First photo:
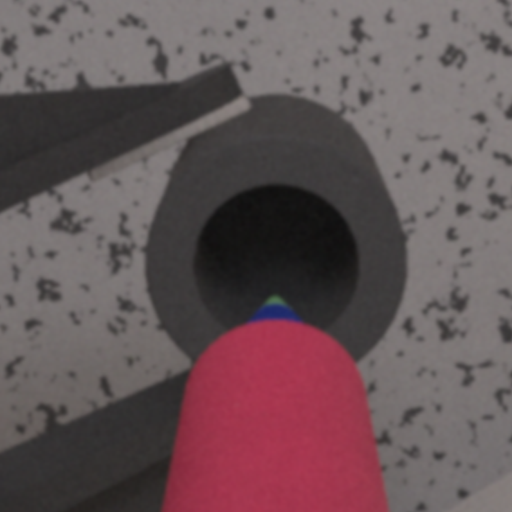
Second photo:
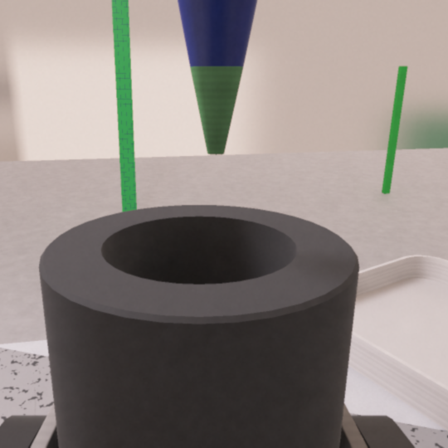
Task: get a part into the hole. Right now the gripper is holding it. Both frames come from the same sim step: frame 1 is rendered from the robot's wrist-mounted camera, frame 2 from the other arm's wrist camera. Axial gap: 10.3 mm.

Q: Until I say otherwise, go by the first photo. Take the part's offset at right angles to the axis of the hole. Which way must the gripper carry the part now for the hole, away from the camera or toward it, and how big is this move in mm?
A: Toward the camera, 2.0 mm.

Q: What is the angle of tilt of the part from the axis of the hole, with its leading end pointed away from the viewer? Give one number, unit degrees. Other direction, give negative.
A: 0

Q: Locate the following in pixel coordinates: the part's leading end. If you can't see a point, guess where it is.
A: (275, 303)

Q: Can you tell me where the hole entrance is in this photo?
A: (276, 265)

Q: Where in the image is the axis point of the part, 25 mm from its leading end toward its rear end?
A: (275, 375)

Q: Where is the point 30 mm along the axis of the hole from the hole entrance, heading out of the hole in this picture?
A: (276, 340)

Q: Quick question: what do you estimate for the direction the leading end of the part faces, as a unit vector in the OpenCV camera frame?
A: [-0.01, -0.20, 0.98]

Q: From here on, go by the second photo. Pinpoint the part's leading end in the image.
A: (215, 153)

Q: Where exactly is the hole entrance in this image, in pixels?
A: (199, 243)

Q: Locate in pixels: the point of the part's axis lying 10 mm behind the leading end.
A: (216, 50)

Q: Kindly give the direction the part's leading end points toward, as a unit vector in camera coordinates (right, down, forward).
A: [0.00, 0.95, 0.30]

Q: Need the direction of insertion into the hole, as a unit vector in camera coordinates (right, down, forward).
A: [0.00, 0.95, 0.30]

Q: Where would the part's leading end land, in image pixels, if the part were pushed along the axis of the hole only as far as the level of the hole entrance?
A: (214, 246)

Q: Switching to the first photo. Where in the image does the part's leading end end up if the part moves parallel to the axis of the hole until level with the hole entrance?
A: (275, 280)

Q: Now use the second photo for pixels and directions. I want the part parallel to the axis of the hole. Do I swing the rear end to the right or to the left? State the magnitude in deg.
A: 0 degrees

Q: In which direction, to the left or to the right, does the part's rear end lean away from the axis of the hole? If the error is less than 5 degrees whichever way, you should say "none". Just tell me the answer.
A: none
